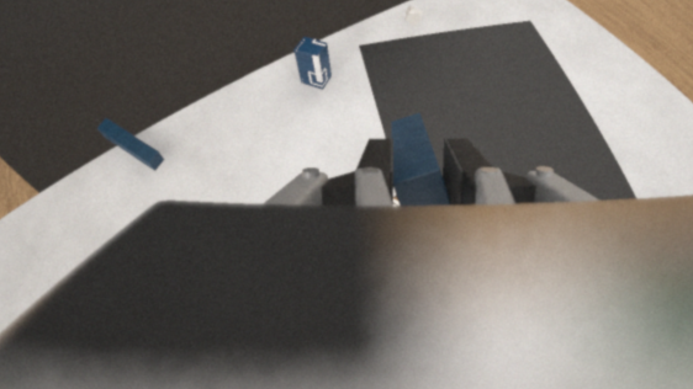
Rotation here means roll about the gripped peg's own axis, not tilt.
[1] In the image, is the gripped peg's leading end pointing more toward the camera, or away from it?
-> away

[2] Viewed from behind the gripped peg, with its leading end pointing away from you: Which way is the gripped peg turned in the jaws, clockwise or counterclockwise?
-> counterclockwise

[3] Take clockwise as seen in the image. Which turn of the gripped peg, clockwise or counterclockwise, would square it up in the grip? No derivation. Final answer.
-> clockwise
